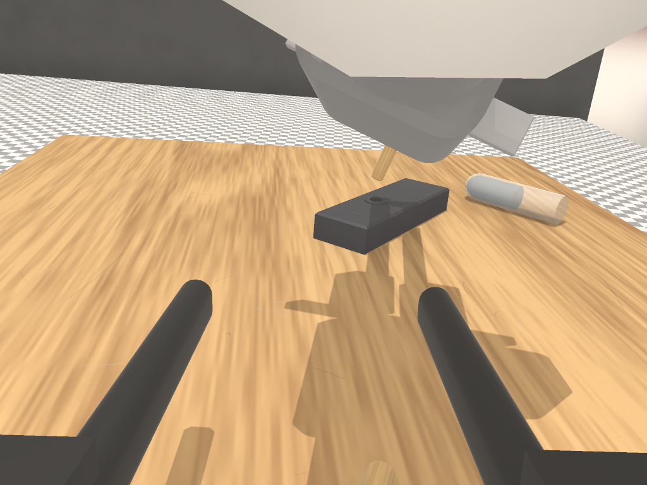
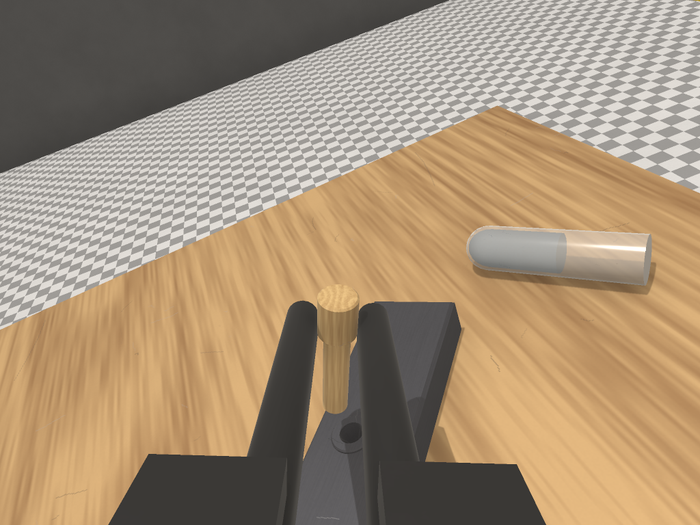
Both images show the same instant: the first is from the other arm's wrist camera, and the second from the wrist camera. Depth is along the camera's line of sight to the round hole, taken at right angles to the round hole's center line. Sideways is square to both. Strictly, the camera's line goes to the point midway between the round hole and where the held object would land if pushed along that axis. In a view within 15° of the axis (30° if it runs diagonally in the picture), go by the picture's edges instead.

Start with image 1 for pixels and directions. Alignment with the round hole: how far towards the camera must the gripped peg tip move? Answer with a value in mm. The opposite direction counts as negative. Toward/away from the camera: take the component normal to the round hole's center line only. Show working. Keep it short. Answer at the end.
Image 1: tip at (376, 178), round hole at (376, 199)
Image 2: tip at (335, 405), round hole at (351, 432)
Let g be the gap along the axis, d the offset away from image 1's camera, and s the offset to the right in image 1
s ≈ -1.1 mm
In image 1 it looks 11.9 mm out along the axis: 0.96 g + 0.29 d = 11.9
In image 2 it looks 9.0 mm out along the axis: 0.65 g + 0.74 d - 0.16 s = 9.0
Solving: g = 12.0 mm, d = 1.4 mm
So: 1.4

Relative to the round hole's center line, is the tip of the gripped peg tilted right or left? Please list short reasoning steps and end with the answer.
Tip at (376, 178)
10 mm back along its center line: (384, 162)
If it were straight, that would be at (378, 160)
The difference has a component of 5.9 px right
At about 1.82 px/mm, that's 5.9 / 1.82 = 3.2 mm
Its top leans asin(3.2 / 10) = 19° that way, so its tip points left
So: Left

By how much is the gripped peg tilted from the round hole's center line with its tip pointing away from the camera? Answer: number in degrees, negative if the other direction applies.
4

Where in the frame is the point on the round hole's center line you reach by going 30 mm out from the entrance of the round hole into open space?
(381, 146)

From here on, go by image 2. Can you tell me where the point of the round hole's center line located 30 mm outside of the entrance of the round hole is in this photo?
(318, 364)

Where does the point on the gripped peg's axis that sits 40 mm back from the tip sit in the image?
(338, 300)

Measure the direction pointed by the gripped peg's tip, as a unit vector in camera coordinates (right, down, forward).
[-0.03, 0.80, 0.60]

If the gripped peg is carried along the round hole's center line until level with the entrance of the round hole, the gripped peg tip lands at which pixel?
(347, 430)

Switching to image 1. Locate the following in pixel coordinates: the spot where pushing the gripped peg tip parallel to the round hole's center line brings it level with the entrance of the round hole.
(374, 198)

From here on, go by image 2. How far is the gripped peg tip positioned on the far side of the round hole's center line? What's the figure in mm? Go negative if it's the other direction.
1.5

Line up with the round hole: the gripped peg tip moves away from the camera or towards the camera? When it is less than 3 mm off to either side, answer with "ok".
ok

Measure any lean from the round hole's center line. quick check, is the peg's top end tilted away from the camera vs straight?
no

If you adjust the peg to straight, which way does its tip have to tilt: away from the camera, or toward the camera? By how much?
Toward the camera, 8 degrees
